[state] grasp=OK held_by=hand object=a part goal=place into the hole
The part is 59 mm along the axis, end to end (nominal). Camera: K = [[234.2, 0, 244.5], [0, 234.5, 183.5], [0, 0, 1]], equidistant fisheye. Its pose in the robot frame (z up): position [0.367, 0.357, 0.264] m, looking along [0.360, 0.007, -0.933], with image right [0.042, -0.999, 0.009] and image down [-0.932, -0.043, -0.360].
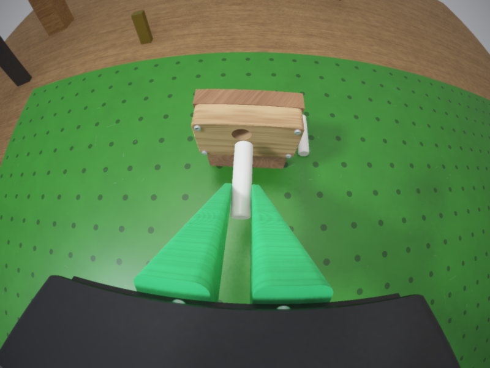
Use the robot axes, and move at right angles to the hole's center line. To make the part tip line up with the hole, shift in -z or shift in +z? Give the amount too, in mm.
1.1 mm +z

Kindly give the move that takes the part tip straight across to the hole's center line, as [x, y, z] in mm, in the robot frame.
[0.0, 2.4, 1.1]

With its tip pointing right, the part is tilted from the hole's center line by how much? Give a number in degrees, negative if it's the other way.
0

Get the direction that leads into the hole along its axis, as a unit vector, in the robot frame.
[1.00, 0.00, 0.00]

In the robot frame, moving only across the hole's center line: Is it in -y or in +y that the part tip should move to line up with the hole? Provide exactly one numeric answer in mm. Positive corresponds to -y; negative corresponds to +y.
-2.4

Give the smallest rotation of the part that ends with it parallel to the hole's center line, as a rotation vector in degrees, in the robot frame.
[0, 0, 0]

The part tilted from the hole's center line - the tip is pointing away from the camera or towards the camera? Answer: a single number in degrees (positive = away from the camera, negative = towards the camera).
0
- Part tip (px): (244, 144)
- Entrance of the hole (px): (241, 134)
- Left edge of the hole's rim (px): (231, 134)
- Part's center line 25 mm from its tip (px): (242, 173)
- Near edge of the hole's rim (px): (241, 129)
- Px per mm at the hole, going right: 1.2
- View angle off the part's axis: 59 degrees
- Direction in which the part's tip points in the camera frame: [0.04, -0.93, 0.36]
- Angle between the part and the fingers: 44 degrees
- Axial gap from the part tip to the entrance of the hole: 9.0 mm
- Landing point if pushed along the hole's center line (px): (244, 135)
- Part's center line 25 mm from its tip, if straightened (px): (242, 173)
